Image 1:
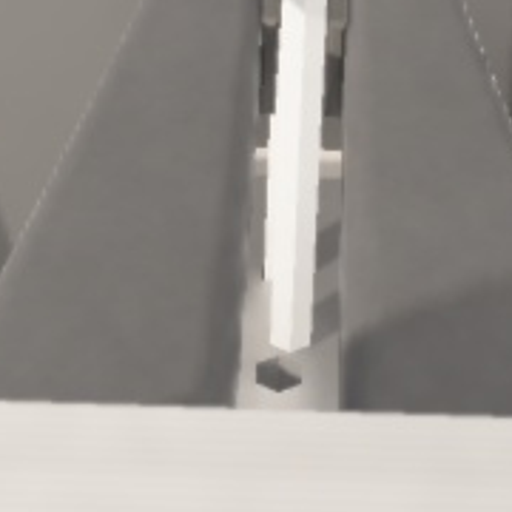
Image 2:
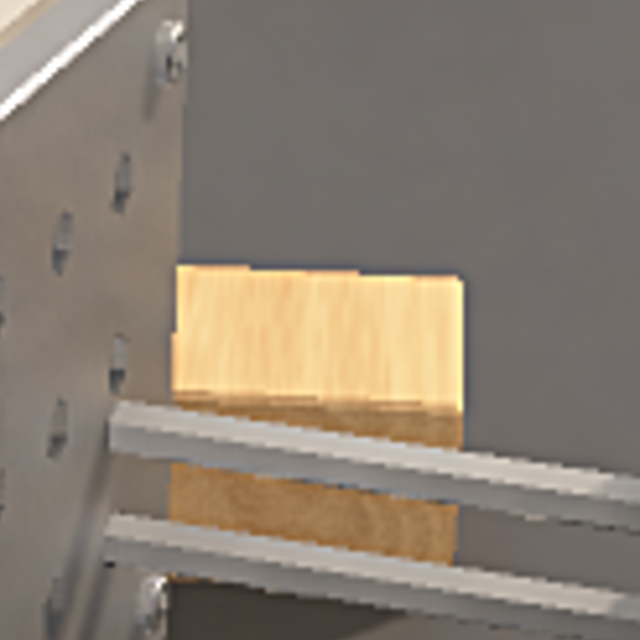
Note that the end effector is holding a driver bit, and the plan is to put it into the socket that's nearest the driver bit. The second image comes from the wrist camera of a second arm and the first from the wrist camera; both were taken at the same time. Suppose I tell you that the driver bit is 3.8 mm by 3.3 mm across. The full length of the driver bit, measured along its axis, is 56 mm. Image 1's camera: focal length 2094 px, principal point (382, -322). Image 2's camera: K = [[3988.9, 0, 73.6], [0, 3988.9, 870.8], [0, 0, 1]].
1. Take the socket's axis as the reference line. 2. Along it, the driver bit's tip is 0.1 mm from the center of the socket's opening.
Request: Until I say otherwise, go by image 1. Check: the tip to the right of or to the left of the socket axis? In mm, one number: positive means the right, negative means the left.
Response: 0.9
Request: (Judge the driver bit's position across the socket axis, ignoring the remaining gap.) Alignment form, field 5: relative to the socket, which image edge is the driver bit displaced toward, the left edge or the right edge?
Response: Right edge
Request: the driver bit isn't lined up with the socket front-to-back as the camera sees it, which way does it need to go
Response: forward, toward the camera
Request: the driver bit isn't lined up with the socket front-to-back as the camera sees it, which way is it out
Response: back, away from the camera
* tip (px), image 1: (290, 338)
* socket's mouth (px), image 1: (278, 373)
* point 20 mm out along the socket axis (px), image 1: (286, 176)
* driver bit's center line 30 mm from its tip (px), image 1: (303, 40)
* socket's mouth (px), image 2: (117, 365)
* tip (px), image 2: (114, 426)
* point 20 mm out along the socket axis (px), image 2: (408, 408)
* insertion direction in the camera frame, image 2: [-0.94, -0.18, 0.28]
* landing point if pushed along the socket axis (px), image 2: (112, 426)
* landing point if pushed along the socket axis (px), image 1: (290, 340)
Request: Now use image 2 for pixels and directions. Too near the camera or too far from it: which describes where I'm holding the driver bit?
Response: Too far from it.
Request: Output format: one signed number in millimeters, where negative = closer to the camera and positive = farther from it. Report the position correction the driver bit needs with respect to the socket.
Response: -0.8
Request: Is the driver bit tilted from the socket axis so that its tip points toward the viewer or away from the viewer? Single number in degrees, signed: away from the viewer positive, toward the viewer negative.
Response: 0
